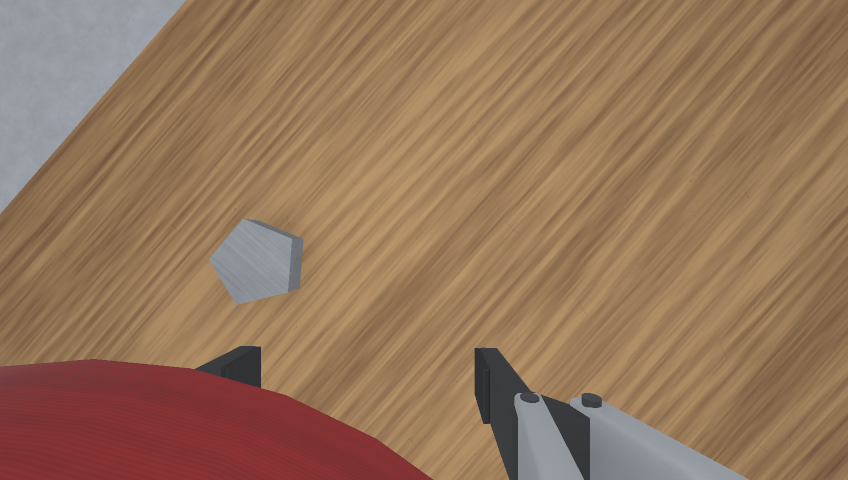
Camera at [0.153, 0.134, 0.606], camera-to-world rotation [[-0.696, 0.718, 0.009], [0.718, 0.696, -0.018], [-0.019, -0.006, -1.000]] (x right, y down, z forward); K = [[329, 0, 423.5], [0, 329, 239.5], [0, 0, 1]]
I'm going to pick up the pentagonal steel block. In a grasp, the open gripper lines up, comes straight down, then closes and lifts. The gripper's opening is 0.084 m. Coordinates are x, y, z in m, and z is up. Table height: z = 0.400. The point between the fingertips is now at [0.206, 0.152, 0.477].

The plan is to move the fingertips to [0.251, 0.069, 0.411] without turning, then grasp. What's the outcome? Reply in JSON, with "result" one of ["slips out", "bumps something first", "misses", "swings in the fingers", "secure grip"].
{"result": "secure grip"}

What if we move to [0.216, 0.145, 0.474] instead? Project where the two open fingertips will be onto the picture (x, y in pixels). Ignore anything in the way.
[235, 371] and [442, 373]

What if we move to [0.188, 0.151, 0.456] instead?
[310, 322] and [493, 323]

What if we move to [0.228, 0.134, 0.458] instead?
[222, 358] and [405, 359]

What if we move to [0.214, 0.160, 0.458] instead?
[284, 378] and [470, 379]

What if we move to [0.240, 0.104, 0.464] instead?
[148, 335] and [338, 337]

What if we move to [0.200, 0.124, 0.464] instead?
[241, 303] and [434, 304]

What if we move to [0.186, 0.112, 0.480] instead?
[222, 263] and [437, 264]
